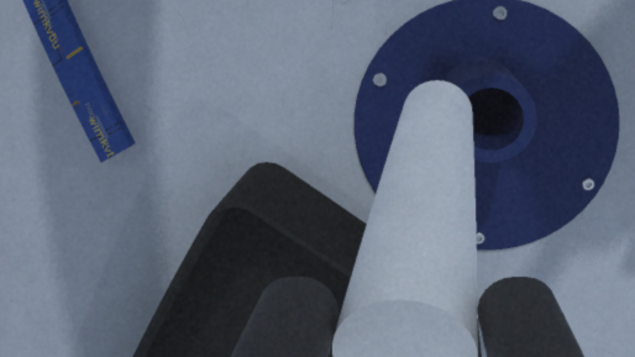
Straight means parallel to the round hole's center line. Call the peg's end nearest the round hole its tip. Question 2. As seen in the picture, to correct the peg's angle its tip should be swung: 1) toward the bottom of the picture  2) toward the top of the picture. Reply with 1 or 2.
1
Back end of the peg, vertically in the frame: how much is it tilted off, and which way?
5.7°, down
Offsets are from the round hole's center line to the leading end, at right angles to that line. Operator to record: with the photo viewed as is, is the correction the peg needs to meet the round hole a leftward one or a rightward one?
Rightward
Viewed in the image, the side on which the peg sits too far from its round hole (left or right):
Left
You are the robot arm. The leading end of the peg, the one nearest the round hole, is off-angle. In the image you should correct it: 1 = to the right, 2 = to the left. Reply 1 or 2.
2
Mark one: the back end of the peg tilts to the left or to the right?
left
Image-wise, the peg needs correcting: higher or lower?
Lower
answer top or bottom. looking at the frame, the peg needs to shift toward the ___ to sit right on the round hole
bottom
